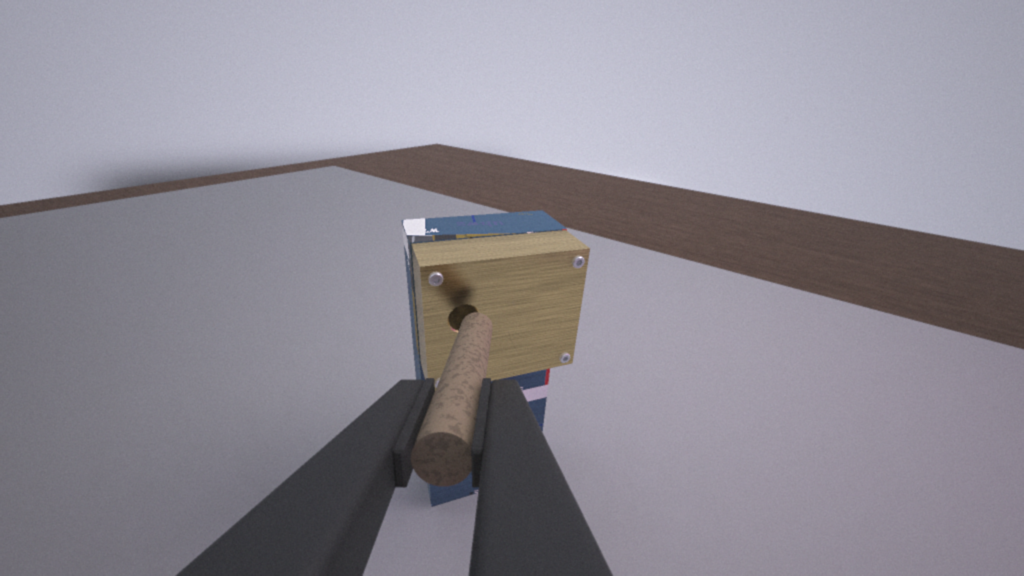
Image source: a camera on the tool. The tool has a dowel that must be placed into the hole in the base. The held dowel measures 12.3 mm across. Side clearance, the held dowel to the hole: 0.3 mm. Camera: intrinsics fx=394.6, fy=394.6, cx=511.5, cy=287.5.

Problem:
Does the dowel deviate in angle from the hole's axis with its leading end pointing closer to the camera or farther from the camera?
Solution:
Farther

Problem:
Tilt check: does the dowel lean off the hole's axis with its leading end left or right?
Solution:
Right

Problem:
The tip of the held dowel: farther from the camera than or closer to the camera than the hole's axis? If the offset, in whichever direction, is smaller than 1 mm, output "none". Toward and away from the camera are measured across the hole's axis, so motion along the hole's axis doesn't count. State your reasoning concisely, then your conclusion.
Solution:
Leading end at [476, 327], hole at [464, 318]
Gap along the axis ≈ 11.9 mm
Pushed straight in, it lands at [469, 311]
Its miss has a component of 4.0 px closer to the camera
Scale that way ≈ 1.97 px/mm
Offset = 4.0 / 1.97 = 2.0 mm
Answer: Closer

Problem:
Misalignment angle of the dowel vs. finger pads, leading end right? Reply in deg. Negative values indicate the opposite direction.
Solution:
0
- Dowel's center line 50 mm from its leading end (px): [460, 389]
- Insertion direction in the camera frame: [-0.35, -0.46, 0.82]
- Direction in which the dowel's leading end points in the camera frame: [0.00, -0.23, 0.97]
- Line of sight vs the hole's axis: 36 degrees
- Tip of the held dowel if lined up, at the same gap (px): [471, 334]
